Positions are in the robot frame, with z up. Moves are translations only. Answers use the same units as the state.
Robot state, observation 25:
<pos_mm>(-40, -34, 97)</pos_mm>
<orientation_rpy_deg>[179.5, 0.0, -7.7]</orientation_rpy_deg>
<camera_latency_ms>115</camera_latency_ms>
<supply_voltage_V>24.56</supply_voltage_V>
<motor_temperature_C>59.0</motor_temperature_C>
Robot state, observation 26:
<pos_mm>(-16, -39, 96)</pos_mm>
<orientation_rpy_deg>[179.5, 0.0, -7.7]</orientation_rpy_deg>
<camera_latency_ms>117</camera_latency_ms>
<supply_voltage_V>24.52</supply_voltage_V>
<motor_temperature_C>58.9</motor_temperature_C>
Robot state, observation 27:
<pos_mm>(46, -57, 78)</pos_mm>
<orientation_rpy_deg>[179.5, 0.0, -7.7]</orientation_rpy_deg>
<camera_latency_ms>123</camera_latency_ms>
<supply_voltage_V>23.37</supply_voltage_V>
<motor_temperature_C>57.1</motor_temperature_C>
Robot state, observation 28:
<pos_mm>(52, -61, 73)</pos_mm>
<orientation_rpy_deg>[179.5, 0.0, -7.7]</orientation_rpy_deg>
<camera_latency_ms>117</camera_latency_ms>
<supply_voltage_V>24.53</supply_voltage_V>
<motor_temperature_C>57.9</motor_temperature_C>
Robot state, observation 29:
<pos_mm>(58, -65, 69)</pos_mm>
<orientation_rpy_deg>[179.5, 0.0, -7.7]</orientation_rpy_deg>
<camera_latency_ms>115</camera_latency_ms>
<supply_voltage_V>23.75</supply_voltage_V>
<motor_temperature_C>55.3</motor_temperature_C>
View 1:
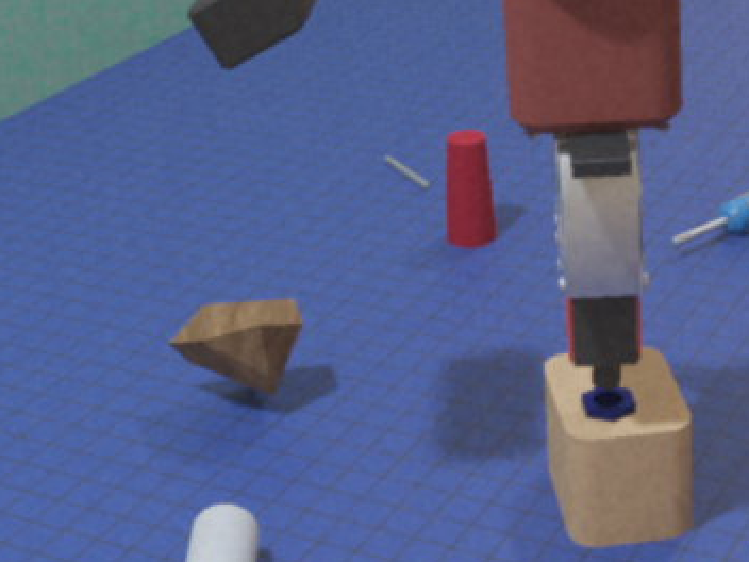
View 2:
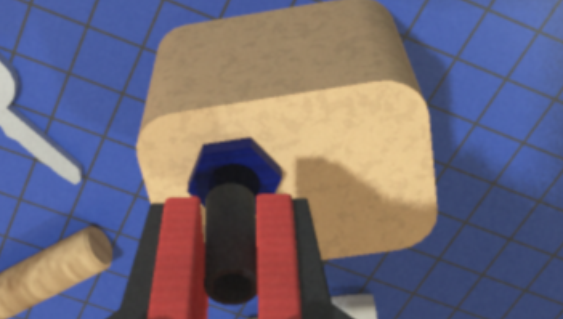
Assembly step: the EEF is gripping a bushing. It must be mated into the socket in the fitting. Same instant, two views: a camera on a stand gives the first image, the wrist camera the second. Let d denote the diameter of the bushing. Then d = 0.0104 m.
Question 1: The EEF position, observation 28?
(52, -61, 73)
